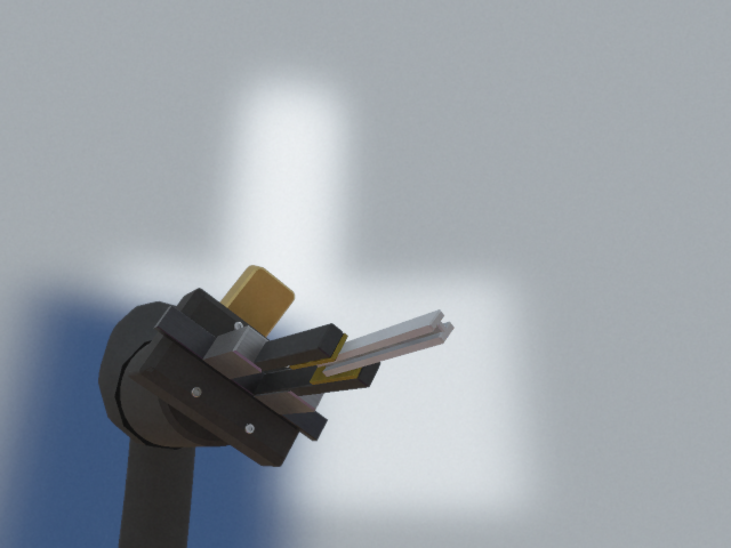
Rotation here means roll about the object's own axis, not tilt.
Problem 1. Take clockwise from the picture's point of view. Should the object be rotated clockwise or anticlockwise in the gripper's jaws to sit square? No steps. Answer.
Anticlockwise
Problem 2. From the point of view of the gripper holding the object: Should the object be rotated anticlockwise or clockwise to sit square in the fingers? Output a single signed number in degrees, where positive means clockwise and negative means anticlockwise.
13
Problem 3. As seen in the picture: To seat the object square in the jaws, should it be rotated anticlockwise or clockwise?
Anticlockwise
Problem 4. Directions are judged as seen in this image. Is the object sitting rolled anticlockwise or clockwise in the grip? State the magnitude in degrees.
13° clockwise
